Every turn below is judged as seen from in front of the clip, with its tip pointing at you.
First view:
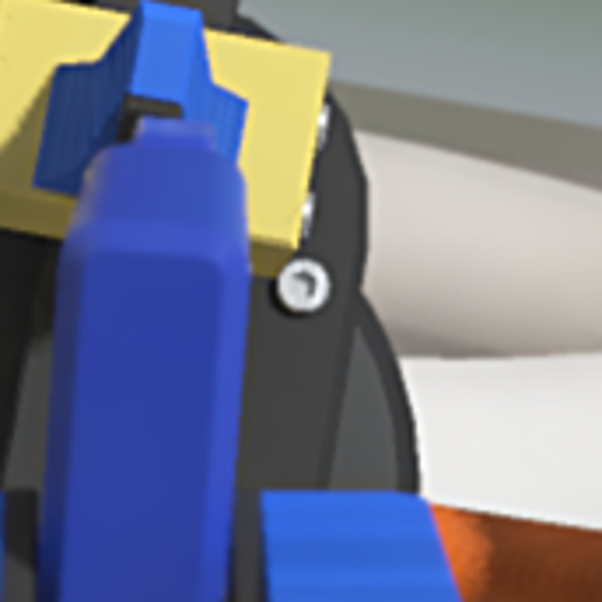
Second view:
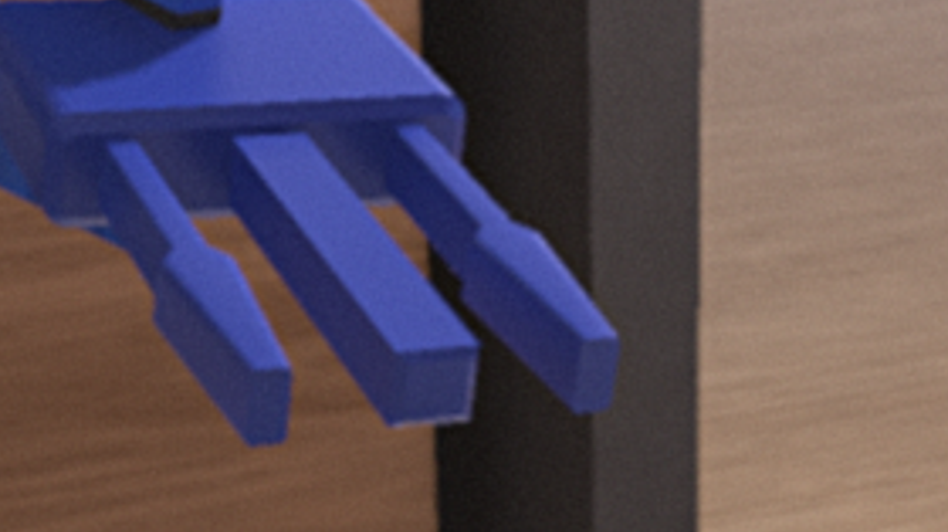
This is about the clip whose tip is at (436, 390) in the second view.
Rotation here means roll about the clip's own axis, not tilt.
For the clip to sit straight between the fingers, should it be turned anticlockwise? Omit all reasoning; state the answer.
No
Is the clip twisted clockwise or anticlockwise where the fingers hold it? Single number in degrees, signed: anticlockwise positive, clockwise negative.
4
